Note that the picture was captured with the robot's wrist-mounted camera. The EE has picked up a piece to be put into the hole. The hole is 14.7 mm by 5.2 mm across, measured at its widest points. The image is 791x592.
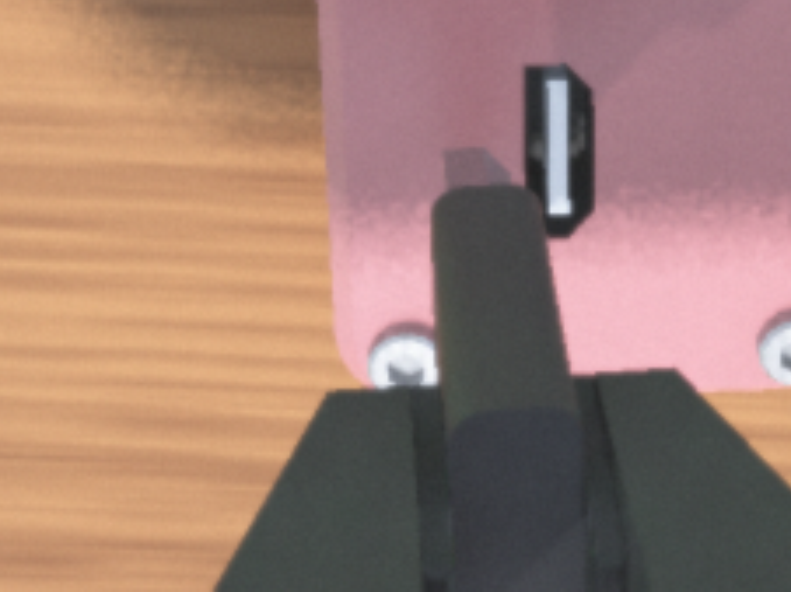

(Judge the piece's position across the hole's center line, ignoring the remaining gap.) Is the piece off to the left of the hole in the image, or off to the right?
It's off to the left.
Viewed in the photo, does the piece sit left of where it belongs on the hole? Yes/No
Yes
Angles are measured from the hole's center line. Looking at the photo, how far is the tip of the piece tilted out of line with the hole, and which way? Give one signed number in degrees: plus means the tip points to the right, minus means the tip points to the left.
-3°
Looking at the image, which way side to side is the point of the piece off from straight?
Left
